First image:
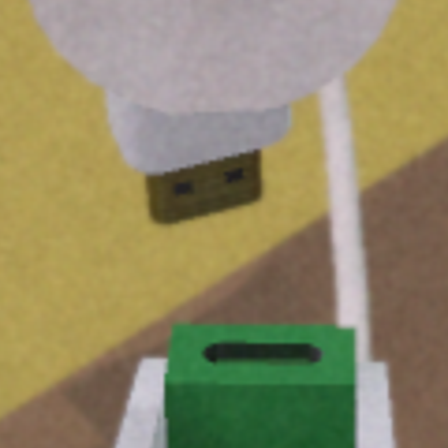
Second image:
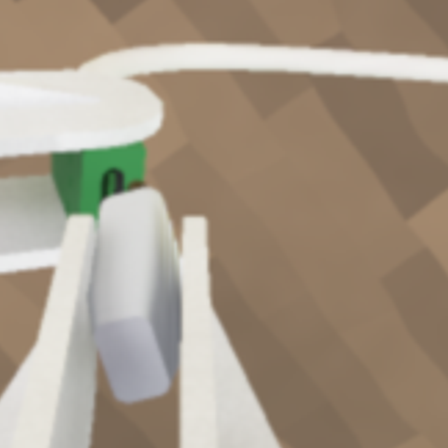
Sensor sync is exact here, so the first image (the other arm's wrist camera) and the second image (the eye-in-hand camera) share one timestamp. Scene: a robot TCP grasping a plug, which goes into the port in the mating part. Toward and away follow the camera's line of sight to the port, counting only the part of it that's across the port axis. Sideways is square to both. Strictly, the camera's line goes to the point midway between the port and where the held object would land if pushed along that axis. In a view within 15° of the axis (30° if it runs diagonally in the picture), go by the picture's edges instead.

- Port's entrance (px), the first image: (262, 353)
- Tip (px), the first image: (206, 206)
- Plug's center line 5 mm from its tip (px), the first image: (201, 152)
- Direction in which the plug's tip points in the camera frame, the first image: [0.03, 0.72, 0.70]
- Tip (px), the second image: (144, 210)
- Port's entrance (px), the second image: (111, 199)
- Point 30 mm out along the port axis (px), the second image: (165, 319)
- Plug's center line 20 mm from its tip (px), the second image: (137, 288)
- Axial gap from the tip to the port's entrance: 11.4 mm
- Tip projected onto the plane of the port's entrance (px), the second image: (125, 171)
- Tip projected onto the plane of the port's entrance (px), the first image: (209, 342)
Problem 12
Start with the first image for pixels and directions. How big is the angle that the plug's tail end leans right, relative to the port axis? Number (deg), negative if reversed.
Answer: -2
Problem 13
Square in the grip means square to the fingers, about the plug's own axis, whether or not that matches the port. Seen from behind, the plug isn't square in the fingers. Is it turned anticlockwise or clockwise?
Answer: anticlockwise
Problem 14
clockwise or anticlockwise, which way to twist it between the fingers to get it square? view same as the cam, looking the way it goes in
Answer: clockwise
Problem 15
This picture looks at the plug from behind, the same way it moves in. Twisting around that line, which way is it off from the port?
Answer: Counterclockwise.
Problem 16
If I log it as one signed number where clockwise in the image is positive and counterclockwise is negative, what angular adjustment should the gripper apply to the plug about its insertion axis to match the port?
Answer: 21°
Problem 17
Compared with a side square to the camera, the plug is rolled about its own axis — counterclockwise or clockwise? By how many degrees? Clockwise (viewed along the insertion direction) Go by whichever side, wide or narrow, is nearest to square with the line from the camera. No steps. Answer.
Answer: 15° counterclockwise
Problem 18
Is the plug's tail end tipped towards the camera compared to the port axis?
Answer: Yes
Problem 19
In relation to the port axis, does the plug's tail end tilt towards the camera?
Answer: Yes
